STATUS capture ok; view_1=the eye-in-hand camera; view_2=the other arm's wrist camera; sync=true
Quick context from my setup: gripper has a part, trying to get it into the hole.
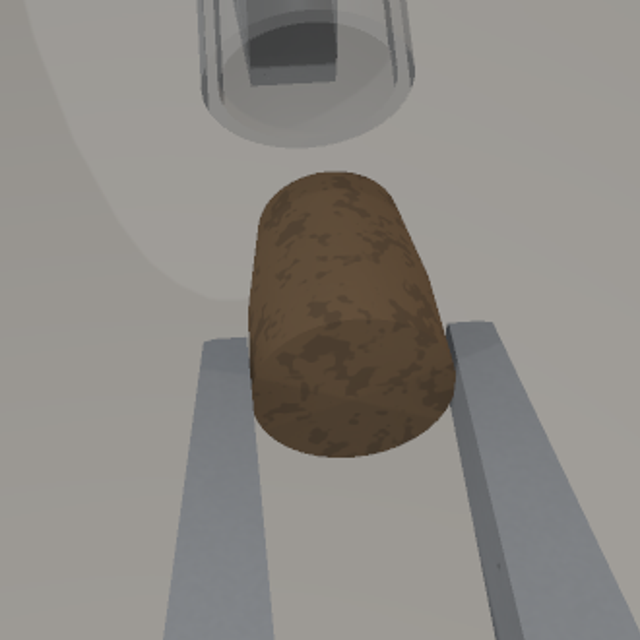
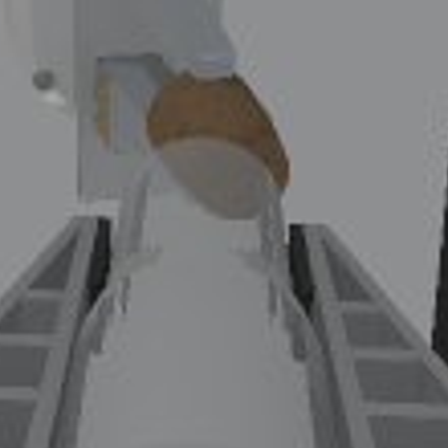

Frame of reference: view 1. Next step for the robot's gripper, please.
Swing the part's back end 2 deg left and 16 deg away from the camera, pivoting on its leading end. Move the part 0.9 mm left and 6.5 mm towards the camera. Then slide it straight in.
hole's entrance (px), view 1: (307, 83)
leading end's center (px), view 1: (328, 227)
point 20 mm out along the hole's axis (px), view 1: (321, 243)
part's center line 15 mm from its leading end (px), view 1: (343, 326)
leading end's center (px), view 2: (243, 177)
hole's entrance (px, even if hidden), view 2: (201, 210)
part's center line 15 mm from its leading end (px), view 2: (216, 139)
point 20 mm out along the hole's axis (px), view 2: (202, 151)
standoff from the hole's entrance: 14.0 mm
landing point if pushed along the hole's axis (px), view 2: (245, 220)
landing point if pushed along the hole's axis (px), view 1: (318, 120)
